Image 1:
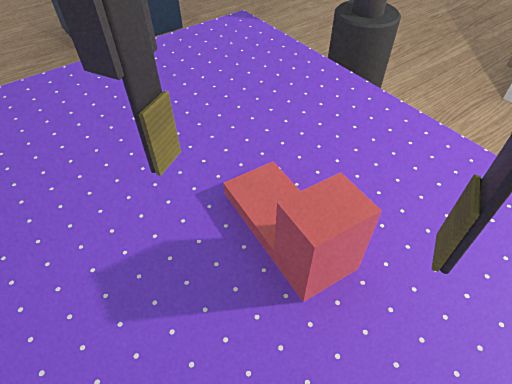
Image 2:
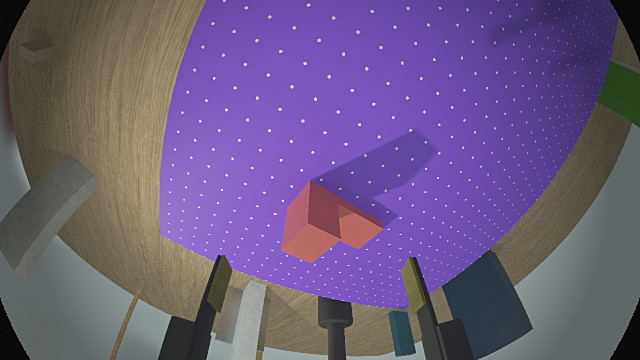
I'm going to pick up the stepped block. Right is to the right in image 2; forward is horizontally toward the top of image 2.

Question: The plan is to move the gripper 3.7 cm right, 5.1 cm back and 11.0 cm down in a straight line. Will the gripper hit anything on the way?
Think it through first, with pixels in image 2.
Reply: Path of the gripper's tip: (316, 268) to (352, 208)
Height above the table: 13.2 cm to 2.1 cm
After 10.0 cm, a finger hits the stepped block at (294, 237).
Answer: Yes.
